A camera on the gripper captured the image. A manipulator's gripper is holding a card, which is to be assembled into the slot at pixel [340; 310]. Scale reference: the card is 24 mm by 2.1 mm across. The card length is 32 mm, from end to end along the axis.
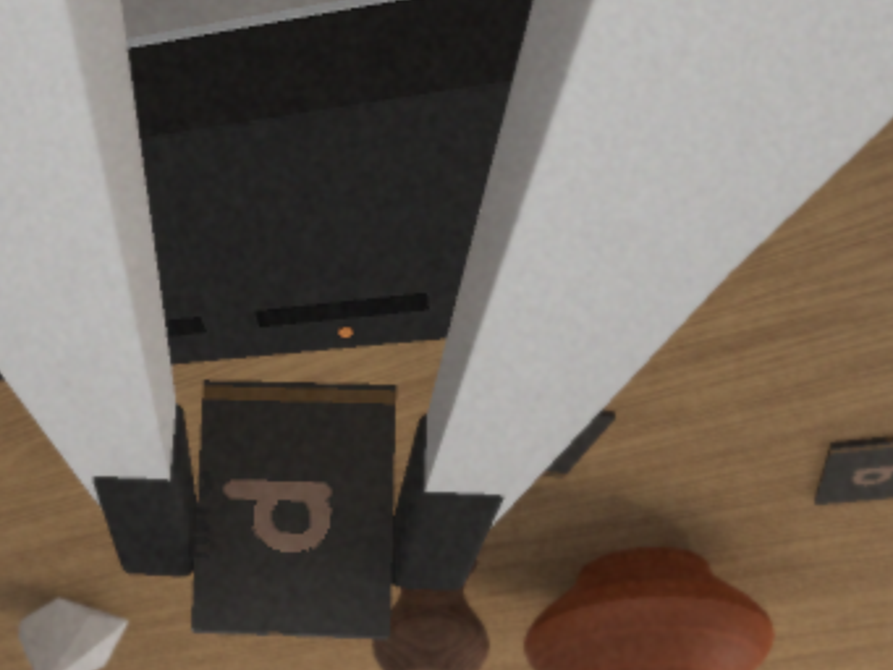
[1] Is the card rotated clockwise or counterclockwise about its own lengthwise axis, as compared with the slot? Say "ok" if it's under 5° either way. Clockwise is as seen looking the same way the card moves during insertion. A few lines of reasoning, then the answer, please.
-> Across its leading end, its midline runs from [203, 383] to [395, 387]
Matched to the slot, that would run from [207, 393] to [395, 377]
So it's rolled about 13° clockwise
So: Clockwise
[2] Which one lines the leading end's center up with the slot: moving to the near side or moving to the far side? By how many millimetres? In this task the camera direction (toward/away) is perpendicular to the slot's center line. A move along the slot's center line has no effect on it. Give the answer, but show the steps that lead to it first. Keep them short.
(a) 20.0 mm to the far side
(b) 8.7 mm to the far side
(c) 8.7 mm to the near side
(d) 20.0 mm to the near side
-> Leading end at [299, 385], slot at [340, 310]
Gap along the axis ≈ 26.6 mm
Pushed straight in, it lands at [311, 209]
Its miss has a component of 99.7 px to the near side
Scale that way ≈ 4.98 px/mm
Offset = 99.7 / 4.98 = 20.0 mm
So: a
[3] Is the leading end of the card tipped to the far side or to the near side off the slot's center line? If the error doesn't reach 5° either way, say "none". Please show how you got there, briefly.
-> If it were straight, the card would be seen about 56° from end-on
It's seen about 64° from end-on
Its back end leans 64 - 56 = 8° to the far side, so its leading end points to the near side
So: Near side
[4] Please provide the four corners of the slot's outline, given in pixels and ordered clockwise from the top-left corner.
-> [253, 310], [427, 292], [429, 310], [259, 327]
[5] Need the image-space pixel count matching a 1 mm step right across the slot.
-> 6.7
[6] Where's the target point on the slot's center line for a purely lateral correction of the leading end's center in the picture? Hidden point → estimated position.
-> [331, 469]
